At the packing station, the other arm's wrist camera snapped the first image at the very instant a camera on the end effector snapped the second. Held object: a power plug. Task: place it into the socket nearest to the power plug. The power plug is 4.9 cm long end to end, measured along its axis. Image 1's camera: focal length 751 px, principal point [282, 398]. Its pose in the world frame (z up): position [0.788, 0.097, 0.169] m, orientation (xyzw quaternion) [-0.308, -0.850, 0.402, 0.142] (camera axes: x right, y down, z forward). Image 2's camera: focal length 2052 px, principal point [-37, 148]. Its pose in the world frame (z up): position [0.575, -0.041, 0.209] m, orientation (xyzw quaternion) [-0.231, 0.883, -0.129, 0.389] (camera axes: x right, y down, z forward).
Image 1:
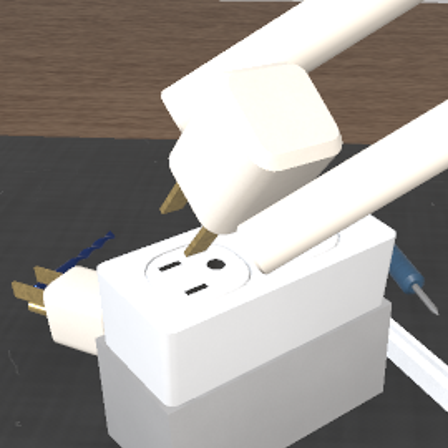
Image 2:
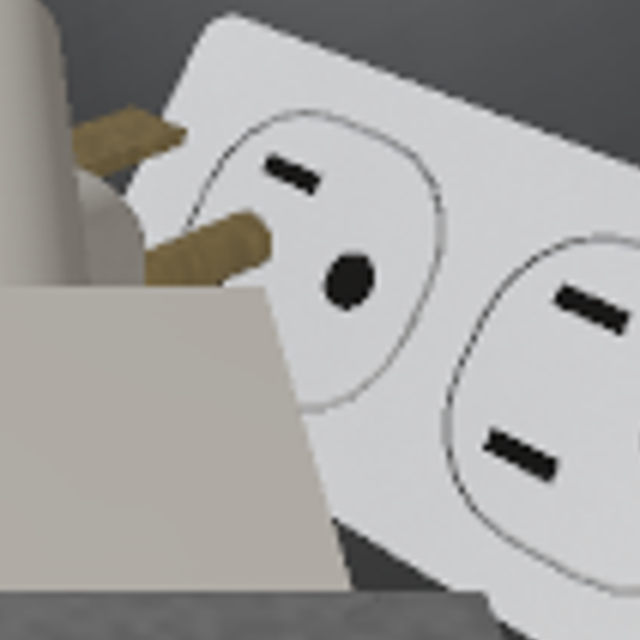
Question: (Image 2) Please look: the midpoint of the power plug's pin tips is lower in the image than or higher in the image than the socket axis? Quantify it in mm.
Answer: lower, 0.2 mm
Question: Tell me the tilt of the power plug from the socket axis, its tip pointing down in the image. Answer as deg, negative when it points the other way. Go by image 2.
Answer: -33
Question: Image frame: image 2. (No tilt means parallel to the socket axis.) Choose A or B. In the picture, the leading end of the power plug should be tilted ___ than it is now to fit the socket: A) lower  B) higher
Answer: A
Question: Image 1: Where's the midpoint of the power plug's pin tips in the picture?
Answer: [198, 225]
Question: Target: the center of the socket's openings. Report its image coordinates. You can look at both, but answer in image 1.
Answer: [198, 271]
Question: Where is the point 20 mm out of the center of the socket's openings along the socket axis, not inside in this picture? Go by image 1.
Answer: [197, 206]
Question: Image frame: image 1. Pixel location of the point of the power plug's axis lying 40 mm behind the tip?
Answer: [266, 132]
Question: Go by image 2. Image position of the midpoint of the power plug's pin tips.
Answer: [202, 212]
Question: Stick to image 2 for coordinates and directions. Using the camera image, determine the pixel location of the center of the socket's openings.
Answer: [301, 257]
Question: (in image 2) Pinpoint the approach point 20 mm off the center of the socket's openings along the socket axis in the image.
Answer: [161, 191]
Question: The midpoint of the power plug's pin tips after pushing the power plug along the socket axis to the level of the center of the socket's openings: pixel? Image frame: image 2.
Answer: [300, 258]
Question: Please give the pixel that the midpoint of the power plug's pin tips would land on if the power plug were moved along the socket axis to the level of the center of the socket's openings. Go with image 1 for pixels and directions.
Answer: [199, 271]
